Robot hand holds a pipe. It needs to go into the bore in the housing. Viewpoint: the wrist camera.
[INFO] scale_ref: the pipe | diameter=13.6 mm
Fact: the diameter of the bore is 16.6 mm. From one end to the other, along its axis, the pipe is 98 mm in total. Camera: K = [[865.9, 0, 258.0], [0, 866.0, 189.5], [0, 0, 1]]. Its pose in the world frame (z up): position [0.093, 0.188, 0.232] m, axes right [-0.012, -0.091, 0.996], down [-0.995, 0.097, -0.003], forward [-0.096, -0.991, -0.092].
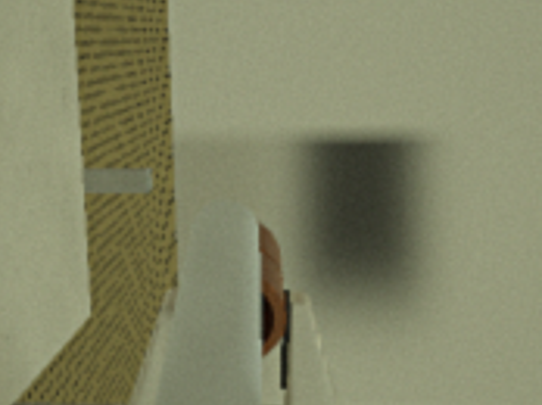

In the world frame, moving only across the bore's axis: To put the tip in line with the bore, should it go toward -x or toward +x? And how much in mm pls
21.1 mm -x
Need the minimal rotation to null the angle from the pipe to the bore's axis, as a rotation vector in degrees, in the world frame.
[0, 0, 0]
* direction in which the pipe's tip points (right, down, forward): [-0.01, -0.28, 0.96]
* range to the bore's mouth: 18.7 cm
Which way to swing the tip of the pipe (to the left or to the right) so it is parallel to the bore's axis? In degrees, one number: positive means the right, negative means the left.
0
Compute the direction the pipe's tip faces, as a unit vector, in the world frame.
[0.19, -0.98, -0.09]
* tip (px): [225, 232]
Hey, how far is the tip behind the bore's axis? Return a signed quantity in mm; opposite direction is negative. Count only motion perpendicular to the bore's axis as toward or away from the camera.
-21.3
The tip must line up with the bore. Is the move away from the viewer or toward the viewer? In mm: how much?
21.3 mm away
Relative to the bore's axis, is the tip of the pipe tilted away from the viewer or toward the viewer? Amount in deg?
0°
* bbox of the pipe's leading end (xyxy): [191, 200, 258, 263]
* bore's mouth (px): [236, 319]
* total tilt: 0°
